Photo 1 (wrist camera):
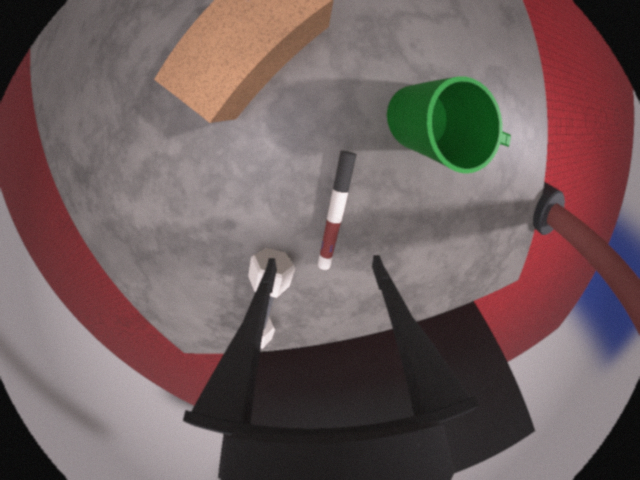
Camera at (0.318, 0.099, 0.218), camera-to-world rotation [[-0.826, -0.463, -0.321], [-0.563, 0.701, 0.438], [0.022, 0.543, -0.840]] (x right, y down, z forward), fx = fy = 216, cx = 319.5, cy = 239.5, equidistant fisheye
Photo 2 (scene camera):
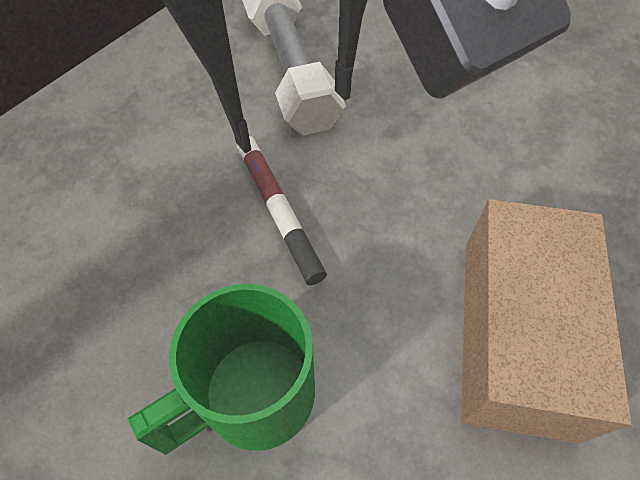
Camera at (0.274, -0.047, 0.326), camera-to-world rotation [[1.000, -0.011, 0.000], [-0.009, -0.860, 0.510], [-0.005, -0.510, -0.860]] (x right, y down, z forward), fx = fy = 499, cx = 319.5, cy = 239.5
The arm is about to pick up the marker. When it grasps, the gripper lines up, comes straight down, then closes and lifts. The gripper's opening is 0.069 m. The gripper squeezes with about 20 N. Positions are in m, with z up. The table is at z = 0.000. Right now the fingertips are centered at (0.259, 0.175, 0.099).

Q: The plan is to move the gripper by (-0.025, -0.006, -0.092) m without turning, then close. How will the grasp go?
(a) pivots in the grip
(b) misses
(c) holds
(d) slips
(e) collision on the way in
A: c
